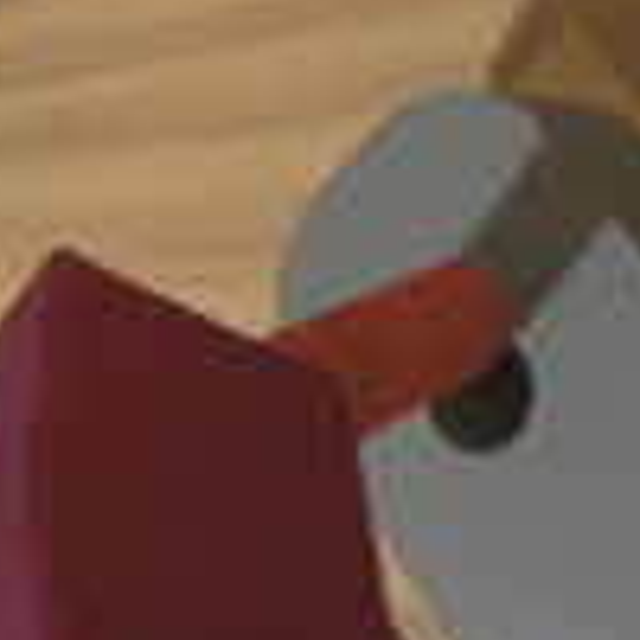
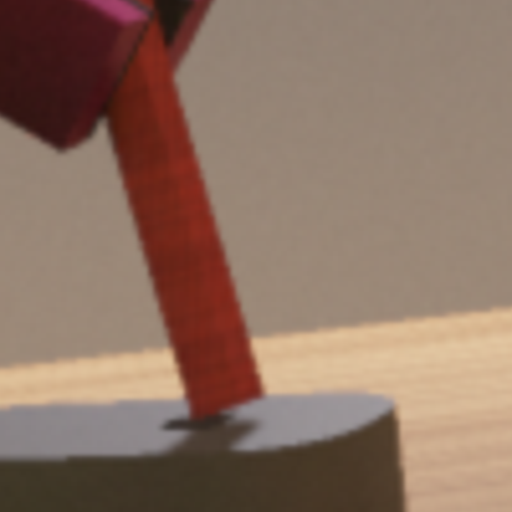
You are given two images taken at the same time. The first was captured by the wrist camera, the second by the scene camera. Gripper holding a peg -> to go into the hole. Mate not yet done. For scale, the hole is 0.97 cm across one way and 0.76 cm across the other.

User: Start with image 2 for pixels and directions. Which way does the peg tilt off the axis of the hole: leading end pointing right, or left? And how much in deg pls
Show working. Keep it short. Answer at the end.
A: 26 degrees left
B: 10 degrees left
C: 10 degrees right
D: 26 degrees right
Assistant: Leading end at (232, 406)
30 mm back along its center line: (155, 143)
If it were straight, that would be at (202, 135)
The difference has a component of 47.2 px left
At about 9.16 px/mm, that's 47.2 / 9.16 = 5.2 mm
Its back end leans asin(5.2 / 30) = 10° that way, so its leading end points right
So: C
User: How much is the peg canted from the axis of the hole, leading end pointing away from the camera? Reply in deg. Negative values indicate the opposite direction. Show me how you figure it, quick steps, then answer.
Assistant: If it were straight, the peg would be seen about 80° from end-on
It's seen about 88° from end-on
Its back end leans 88 - 80 = 8° farther from the camera, so its leading end points closer to the camera
So: -8
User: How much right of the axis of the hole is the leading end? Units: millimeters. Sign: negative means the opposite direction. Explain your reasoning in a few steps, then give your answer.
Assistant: Leading end at (232, 406), hole at (202, 421)
Gap along the axis ≈ 2.1 mm
Pushed straight in, it lands at (234, 425)
Its miss has a component of 30.9 px right
Scale that way ≈ 9.02 px/mm
Offset = 30.9 / 9.02 = 3.4 mm
So: 3.4
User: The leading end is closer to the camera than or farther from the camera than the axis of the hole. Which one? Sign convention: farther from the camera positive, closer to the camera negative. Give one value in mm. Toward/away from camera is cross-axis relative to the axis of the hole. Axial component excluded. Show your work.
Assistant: Image 2: leading end at (232, 406), hole at (202, 421)
Image 1: leading end at (446, 318), hole at (477, 389)
Let g be the gap along the axis, d the offset away from image 2's camera, and s the offset to the right in image 2
s ≈ 3.4 mm
In image 2 it looks 1.3 mm out along the axis: 0.98 g + 0.18 d = 1.3
In image 1 it looks -5.5 mm across the axis (down is positive): 0.8 d - 0.59 s = -5.5
Solving: g = 2.1 mm, d = -4.4 mm
So: -4.4
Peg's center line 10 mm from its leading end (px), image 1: (370, 355)
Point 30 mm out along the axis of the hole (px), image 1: (172, 432)
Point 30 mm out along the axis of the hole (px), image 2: (172, 153)
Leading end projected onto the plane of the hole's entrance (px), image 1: (463, 316)
